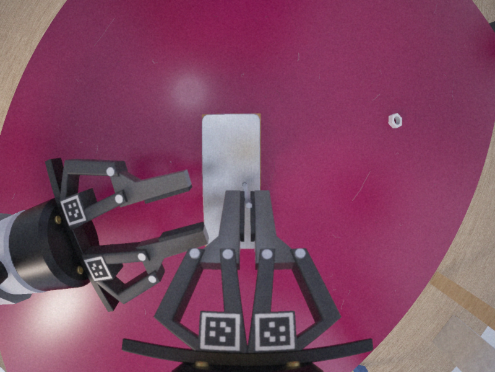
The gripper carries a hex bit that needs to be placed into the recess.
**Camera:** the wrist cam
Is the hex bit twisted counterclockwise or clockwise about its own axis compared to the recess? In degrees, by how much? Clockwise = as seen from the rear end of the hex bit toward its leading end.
Hard to tell from this view: somewhere between 47.0 degrees clockwise and 9.0 degrees counterclockwise. A closer look or another angle would help.
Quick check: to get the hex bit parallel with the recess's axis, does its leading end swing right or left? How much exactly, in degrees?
2.2 degrees right
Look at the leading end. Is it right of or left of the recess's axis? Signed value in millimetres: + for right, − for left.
0.1
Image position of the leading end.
[244, 184]
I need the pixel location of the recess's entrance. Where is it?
[244, 184]
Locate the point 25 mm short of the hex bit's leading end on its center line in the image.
[245, 189]
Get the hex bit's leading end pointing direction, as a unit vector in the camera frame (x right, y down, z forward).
[-0.04, -0.15, 0.99]
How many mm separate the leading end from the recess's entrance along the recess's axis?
Hard to tell when looking along the axis: about 0 to 6 mm. A look from the side would help.
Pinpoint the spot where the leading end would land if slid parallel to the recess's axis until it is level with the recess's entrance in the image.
[244, 184]
